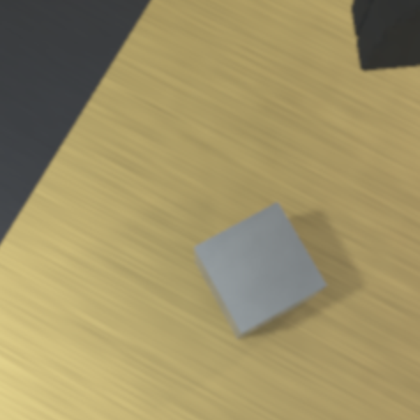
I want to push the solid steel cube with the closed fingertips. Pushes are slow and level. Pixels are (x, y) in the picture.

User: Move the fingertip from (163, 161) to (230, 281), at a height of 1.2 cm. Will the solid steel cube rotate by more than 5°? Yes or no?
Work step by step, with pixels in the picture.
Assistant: In the picture, it goes mostly down.
The center of mass is at (256, 273).
The push's line passes left of the center of mass.
Pushing down, left of the center of mass, turns it counterclockwise.
Answer: Yes
